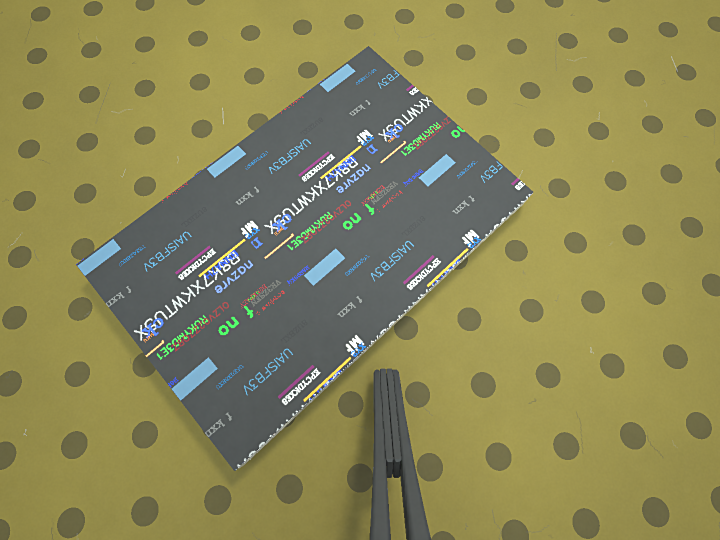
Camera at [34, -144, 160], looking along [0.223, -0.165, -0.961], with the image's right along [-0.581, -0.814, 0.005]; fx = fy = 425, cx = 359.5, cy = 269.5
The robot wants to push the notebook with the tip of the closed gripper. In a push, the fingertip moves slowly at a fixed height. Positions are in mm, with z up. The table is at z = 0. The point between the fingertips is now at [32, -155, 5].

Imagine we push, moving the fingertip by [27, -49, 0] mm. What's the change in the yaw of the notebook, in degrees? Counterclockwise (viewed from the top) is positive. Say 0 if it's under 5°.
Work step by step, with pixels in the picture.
The push goes from [385, 376] to [445, 244].
In the picture, it goes mostly up.
The center of mass is at [312, 233].
The push's line passes right of the center of mass.
Pushing up, right of the center of mass, turns it counterclockwise.
Answer: 9
